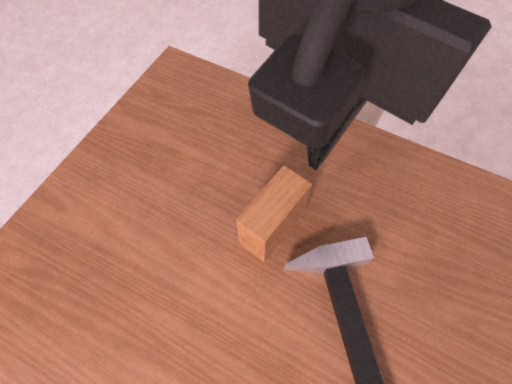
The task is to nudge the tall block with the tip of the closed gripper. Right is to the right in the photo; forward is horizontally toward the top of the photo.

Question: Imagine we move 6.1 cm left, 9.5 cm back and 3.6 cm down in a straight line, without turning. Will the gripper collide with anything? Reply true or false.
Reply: true
